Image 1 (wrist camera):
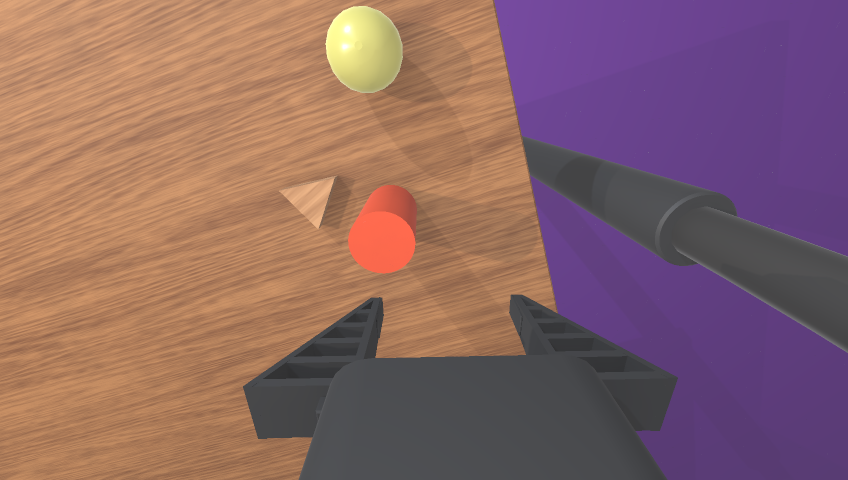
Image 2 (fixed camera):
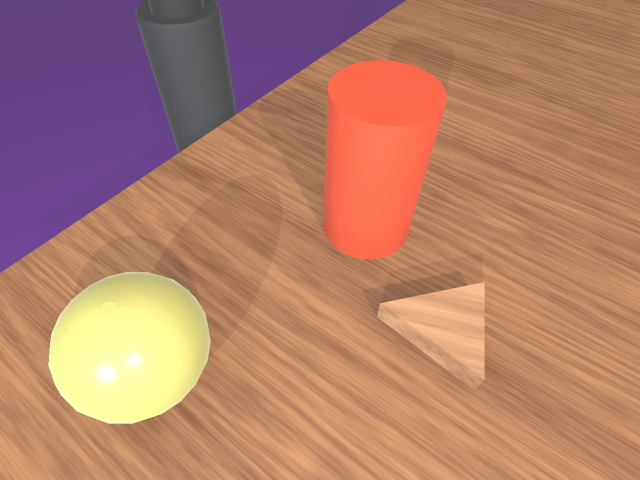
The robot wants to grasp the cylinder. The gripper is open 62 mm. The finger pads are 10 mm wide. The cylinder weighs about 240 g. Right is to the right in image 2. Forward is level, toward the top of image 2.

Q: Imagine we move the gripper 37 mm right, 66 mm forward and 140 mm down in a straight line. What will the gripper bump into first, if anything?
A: Nothing
